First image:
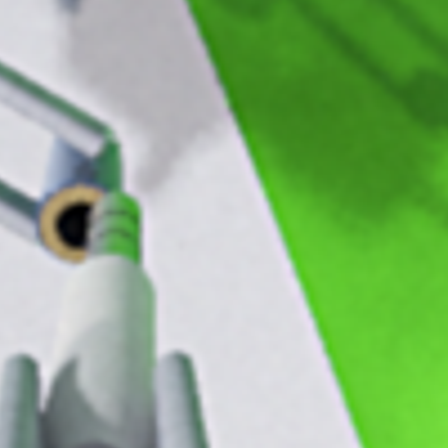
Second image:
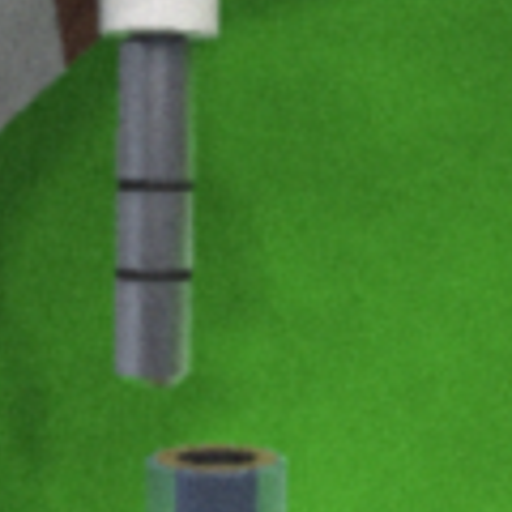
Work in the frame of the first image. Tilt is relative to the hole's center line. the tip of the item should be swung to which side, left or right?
left

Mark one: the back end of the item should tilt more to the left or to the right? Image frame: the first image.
right

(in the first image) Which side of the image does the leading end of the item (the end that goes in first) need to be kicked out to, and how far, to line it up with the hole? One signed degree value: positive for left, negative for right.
2°

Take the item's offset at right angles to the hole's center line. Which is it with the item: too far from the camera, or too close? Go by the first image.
Too close to the camera, 4 mm.

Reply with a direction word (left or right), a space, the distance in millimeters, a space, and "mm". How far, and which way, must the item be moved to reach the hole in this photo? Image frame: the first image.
left 5 mm

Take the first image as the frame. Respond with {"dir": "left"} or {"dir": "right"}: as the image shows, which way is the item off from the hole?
{"dir": "right"}

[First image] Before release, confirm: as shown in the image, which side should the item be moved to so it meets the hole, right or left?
Left
